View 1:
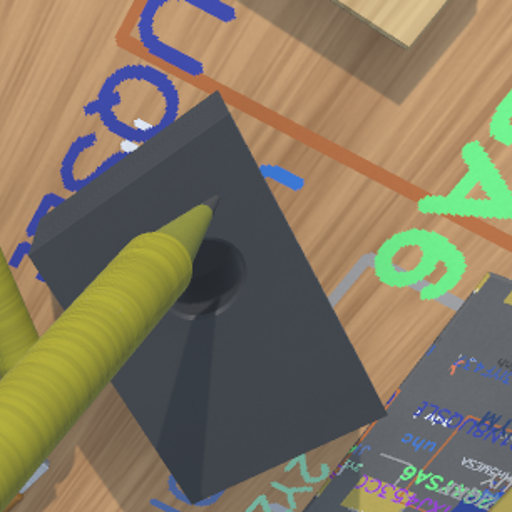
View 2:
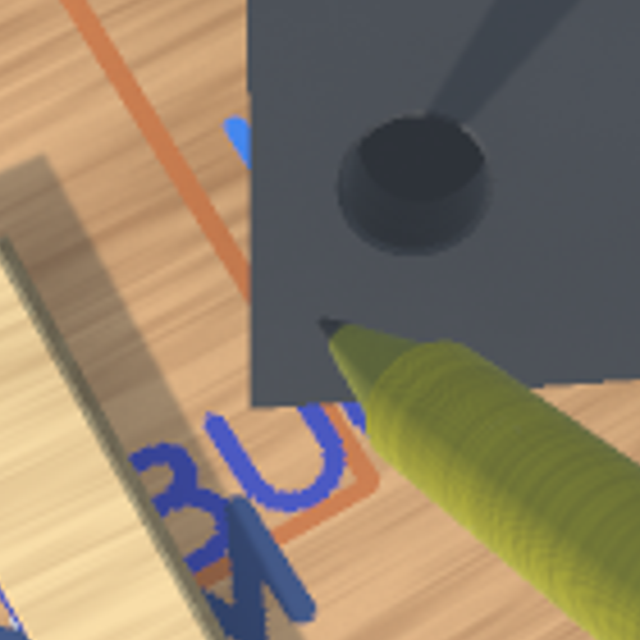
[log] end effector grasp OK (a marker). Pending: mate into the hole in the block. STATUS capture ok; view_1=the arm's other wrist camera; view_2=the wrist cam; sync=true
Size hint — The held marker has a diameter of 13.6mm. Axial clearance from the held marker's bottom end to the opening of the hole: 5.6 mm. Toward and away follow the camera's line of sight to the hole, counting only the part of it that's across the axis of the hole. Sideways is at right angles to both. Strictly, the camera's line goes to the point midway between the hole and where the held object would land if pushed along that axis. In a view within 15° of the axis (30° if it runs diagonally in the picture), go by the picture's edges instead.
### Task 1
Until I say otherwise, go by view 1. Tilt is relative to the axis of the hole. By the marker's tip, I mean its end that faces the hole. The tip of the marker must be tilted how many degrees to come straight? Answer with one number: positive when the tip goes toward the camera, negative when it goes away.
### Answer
-3°
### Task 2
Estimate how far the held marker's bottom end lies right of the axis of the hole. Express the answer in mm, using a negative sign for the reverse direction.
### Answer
+5.9
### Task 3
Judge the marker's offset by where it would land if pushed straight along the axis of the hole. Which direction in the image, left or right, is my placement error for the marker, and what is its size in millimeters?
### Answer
Right, 5.9 mm
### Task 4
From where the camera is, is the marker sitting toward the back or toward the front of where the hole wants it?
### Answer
front
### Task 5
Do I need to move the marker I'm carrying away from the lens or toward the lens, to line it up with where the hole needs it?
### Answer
I need to move it away from the lens.
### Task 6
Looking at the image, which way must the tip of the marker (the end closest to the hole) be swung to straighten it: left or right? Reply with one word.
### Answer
left
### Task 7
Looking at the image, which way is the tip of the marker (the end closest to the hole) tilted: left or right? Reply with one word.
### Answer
right
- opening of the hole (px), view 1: [201, 279]
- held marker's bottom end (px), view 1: [216, 198]
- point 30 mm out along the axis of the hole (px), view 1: [210, 329]
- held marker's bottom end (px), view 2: [323, 323]
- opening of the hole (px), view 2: [416, 183]
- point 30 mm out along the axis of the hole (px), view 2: [406, 243]
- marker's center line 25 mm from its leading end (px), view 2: [411, 391]
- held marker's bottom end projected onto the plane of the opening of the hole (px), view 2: [327, 310]
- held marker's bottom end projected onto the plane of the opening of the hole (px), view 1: [214, 191]
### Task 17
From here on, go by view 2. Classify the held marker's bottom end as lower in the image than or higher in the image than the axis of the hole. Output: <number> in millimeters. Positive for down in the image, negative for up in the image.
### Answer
+14.5
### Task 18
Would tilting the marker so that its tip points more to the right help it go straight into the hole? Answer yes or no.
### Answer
yes
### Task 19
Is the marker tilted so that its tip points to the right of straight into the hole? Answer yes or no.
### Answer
no
